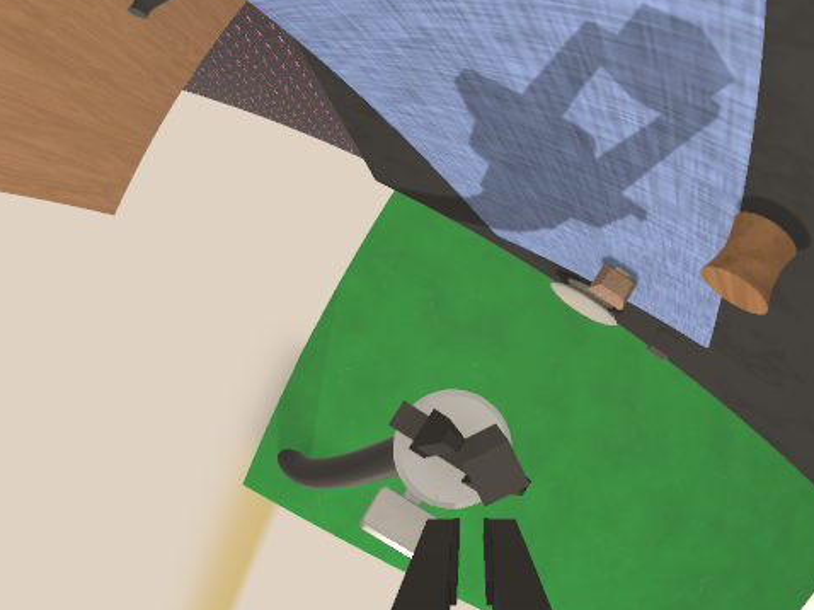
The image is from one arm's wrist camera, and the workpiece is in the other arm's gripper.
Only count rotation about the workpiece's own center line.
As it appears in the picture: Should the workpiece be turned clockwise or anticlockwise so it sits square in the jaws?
anticlockwise
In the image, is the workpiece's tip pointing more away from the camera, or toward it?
toward
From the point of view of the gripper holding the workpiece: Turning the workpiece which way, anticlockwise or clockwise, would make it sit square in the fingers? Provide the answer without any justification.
clockwise
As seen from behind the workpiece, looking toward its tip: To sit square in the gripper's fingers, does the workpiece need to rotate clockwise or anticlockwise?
clockwise
